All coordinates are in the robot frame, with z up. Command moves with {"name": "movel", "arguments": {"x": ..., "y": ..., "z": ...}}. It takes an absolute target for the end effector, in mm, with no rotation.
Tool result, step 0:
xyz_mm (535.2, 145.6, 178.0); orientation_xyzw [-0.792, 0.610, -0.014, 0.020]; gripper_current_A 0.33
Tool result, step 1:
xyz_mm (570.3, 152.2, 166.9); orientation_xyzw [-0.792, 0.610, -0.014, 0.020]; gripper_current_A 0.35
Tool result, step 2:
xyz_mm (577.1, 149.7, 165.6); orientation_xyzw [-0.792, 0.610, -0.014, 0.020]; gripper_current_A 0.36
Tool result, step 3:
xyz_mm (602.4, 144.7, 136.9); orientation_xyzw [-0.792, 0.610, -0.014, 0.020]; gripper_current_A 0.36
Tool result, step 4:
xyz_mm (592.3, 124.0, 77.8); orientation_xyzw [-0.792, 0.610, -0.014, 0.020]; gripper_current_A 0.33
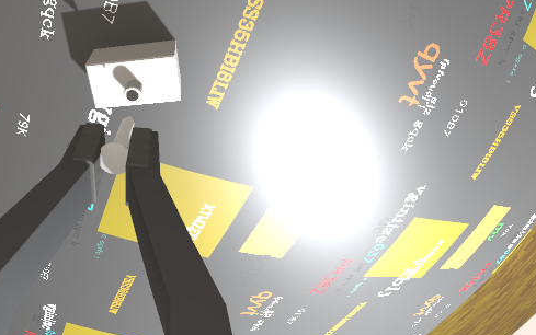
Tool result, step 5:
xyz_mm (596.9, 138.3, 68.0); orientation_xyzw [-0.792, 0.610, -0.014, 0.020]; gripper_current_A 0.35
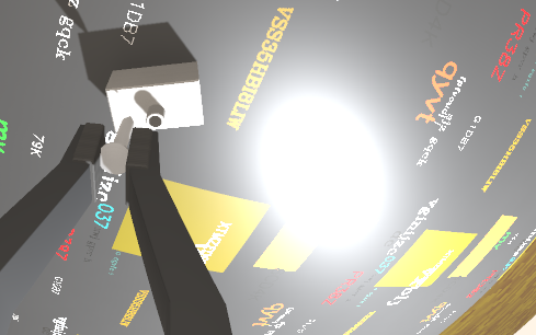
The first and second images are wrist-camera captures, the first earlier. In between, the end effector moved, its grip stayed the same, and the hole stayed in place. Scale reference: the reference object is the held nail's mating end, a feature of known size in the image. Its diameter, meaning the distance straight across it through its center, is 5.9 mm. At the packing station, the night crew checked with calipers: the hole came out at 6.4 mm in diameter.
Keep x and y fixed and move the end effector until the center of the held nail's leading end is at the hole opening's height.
{"name": "movel", "arguments": {"x": 596.9, "y": 138.3, "z": 67.8}}

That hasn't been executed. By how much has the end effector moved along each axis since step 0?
(61.7, -7.3, -110.0)

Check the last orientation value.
[-0.792, 0.610, -0.014, 0.020]

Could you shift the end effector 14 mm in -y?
{"name": "movel", "arguments": {"x": 596.9, "y": 124.3, "z": 68.0}}
